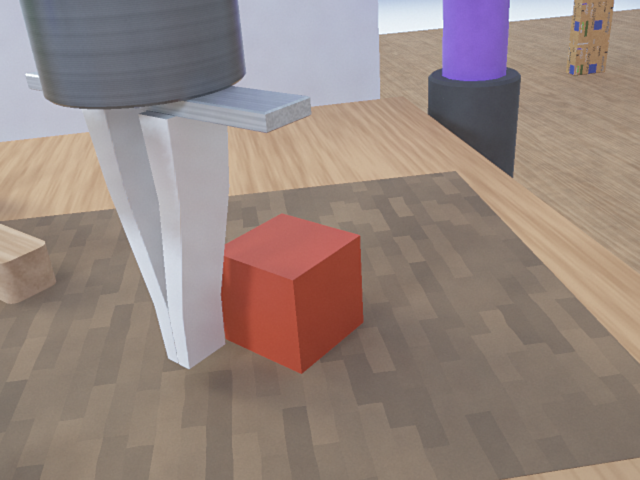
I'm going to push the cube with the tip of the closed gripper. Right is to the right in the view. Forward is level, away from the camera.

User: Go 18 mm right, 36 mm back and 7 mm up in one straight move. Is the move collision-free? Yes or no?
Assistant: Yes
